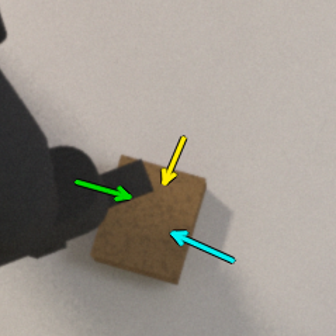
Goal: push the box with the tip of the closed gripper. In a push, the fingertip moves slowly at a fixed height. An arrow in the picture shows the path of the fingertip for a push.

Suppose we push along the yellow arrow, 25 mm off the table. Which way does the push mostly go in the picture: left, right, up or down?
down

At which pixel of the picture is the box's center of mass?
[149, 220]

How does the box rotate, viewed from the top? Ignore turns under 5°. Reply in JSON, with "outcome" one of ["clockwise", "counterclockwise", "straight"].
{"outcome": "straight"}
